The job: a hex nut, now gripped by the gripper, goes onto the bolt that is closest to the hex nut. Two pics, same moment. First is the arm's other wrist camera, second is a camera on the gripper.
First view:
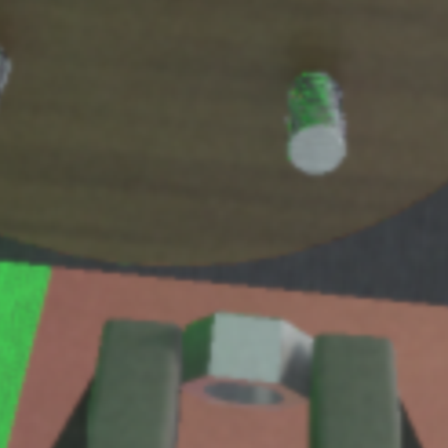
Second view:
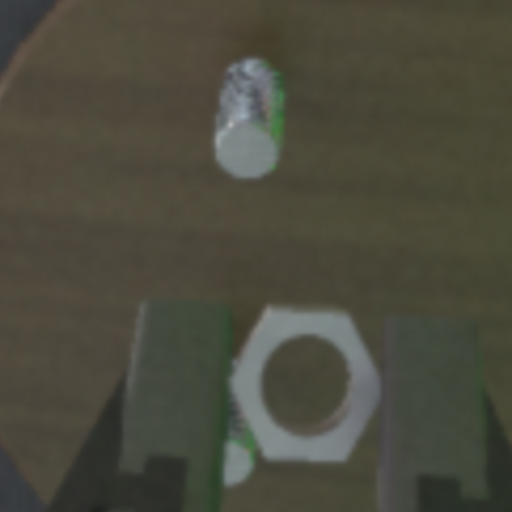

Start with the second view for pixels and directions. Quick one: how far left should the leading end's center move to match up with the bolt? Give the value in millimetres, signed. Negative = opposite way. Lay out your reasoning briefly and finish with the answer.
Leading end at [304, 375], bolt at [247, 151]
Gap along the axis ≈ 26.8 mm
Pushed straight on, it lands at [314, 155]
Its miss has a component of 67.5 px right
Scale that way ≈ 11.25 px/mm
Offset = 67.5 / 11.25 = 6.0 mm
So: +6.0
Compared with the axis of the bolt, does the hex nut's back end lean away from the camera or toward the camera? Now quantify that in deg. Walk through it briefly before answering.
If it were straight, the hex nut would be seen about 42° from end-on
It's seen about 7° from end-on
Its back end leans 42 - 7 = 35° toward the camera, so its leading end points away from the camera
So: toward, 35 degrees
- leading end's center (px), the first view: [249, 330]
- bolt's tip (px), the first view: [315, 150]
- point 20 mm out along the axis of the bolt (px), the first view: [319, 280]
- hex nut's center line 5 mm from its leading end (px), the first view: [243, 392]
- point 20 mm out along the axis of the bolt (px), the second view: [230, 307]
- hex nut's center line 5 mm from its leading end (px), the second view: [307, 385]
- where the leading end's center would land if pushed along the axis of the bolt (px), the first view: [256, 147]
